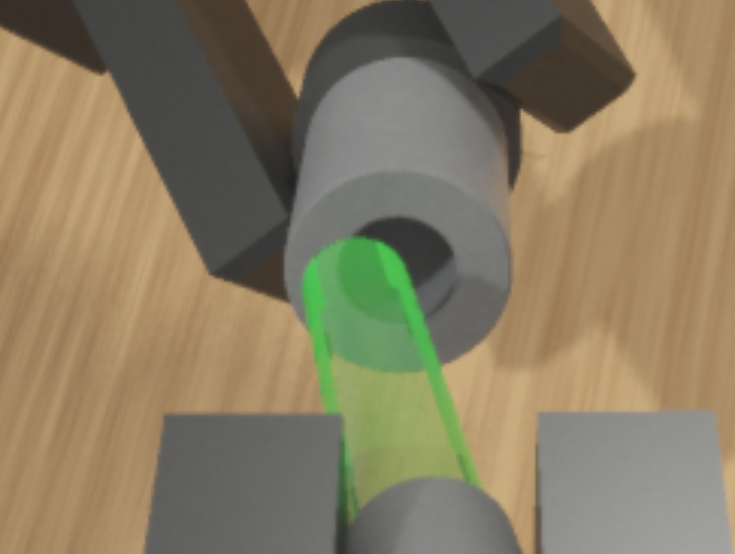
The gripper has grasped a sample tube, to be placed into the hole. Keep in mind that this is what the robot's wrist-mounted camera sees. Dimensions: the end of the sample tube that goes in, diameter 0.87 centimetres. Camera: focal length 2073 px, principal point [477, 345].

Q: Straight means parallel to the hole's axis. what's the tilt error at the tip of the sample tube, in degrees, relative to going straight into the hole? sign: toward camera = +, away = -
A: -7°
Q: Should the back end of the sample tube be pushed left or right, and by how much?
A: Left, 7°
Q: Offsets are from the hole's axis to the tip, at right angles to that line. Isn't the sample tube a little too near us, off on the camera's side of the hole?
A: Yes
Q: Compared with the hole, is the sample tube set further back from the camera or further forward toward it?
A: Further forward
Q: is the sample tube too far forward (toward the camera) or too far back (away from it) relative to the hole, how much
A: too far forward, 2.5 mm
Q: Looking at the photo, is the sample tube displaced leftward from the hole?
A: Yes
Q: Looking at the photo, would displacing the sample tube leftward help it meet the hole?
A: No
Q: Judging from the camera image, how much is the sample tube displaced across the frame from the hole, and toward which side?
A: 3.5 mm toward the left
